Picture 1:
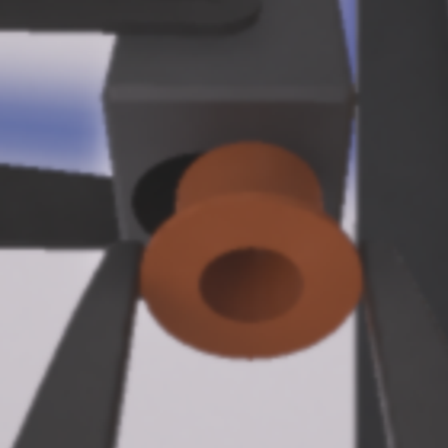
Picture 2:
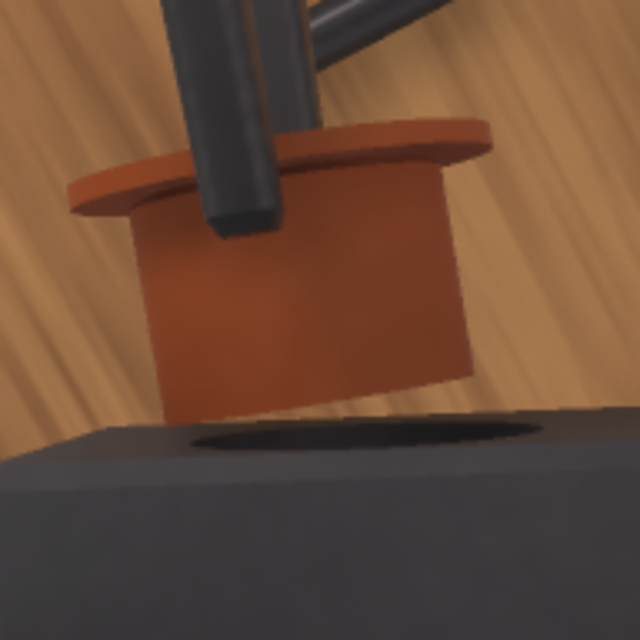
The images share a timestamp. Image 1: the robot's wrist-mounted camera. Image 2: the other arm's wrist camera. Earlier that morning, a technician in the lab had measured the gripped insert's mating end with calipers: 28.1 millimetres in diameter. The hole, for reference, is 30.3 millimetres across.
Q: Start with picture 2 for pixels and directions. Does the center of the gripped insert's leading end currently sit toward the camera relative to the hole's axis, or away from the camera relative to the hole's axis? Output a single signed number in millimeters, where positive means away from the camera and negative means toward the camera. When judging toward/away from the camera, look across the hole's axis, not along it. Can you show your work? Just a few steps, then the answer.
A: Picture 2: leading end at (321, 399), hole at (367, 434)
Picture 1: leading end at (249, 200), hole at (206, 206)
Let g be the gap along the axis, d the offset away from picture 2's camera, and s the offset to the right in picture 2
s ≈ -3.9 mm
In picture 2 it looks 3.3 mm out along the axis: 1.0 g + 0.07 d = 3.3
In picture 1 it looks 8.3 mm across the axis (right is positive): 0.99 d + 0.16 s = 8.3
Solving: g = 2.7 mm, d = 9.0 mm
So: 9.0
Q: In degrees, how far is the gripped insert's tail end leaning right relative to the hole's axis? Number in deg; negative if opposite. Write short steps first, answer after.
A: Leading end at (321, 399)
20 mm back along its center line: (284, 179)
If it were straight, that would be at (310, 176)
The difference has a component of 26.7 px left
At about 11.24 px/mm, that's 26.7 / 11.24 = 2.4 mm
Its tail end leans asin(2.4 / 20) = 7° that way, so its leading end points right
So: -7
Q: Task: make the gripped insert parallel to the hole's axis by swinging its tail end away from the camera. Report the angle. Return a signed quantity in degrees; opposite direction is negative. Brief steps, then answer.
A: If it were straight, the gripped insert would be seen about 87° from end-on
It's seen about 89° from end-on
Its tail end leans 89 - 87 = 2° away from the camera, so its leading end points toward the camera
So: -2
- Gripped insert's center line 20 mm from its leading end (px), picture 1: (250, 277)
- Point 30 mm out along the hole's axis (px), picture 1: (198, 340)
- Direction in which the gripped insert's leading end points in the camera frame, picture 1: [-0.01, -0.48, 0.87]
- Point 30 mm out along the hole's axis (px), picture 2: (352, 81)
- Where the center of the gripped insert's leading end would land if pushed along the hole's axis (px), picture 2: (322, 429)
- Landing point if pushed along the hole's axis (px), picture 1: (249, 190)
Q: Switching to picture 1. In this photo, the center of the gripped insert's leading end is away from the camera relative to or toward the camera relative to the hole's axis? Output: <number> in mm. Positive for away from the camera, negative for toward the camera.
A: -5.0
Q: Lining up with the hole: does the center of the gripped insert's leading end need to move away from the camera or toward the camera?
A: Away
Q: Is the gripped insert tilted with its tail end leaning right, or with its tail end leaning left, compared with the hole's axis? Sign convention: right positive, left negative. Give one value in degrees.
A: 0
